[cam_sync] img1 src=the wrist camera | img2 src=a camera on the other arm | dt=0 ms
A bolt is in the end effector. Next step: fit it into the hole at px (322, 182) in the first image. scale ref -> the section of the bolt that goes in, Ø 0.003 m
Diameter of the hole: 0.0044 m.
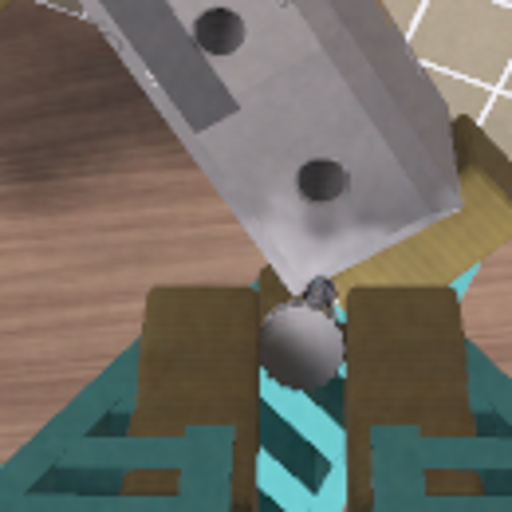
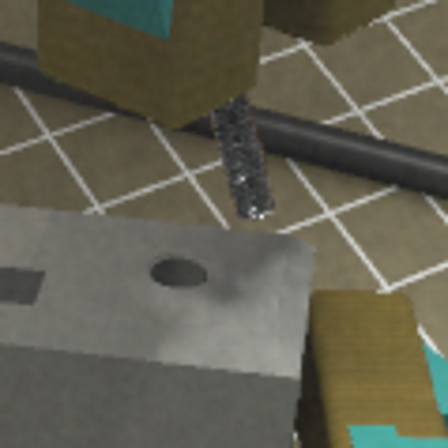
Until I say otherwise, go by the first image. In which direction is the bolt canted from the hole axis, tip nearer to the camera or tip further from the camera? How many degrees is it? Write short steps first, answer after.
Tip at x=322, y=291
10 mm back along its center line: x=310, y=322
If it were straight, that would be at x=323, y=355
The difference has a component of 29.3 px nearer to the camera
At about 10.02 px/mm, that's 29.3 / 10.02 = 2.9 mm
Its tail end leans asin(2.9 / 10) = 17° that way, so its tip points further from the camera
=> 17° further
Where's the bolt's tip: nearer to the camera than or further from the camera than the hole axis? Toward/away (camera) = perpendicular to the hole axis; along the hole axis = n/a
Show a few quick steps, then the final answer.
The first image: tip at x=322, y=291, hole at x=322, y=182
The second image: tip at x=255, y=211, hole at x=179, y=269
Let g be the gap along the axis, d the offset away from the first image's camera, and s the offset to the right in the first image
s ≈ -0.2 mm
In the first image it looks 9.6 mm out along the axis: 0.48 g + 0.88 d = 9.6
In the second image it looks 4.5 mm out along the axis: 0.84 g - 0.32 d + 0.44 s = 4.5
Solving: g = 8.0 mm, d = 6.6 mm
=> further
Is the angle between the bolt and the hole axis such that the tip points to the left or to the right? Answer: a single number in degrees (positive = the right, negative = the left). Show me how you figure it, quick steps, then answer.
Tip at x=322, y=291
10 mm back along its center line: x=310, y=322
If it were straight, that would be at x=323, y=355
The difference has a component of 12.2 px to the left
At about 12.01 px/mm, that's 12.2 / 12.01 = 1.0 mm
Its tail end leans asin(1.0 / 10) = 6° that way, so its tip points to the right
=> 6
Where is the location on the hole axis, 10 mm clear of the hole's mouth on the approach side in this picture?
x=323, y=238
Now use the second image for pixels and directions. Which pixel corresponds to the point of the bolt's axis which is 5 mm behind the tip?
x=240, y=149
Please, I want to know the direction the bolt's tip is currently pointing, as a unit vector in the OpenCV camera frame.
[0.27, 0.83, 0.48]
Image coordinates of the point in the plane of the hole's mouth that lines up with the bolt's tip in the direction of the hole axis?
x=247, y=303
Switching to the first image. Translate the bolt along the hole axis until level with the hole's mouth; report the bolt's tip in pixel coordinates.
x=321, y=245
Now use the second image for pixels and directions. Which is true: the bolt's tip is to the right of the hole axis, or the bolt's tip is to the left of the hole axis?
right
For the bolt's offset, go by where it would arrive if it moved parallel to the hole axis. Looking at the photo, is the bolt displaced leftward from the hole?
No
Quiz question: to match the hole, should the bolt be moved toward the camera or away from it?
Away from it
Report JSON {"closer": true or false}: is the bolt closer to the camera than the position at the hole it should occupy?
{"closer": true}
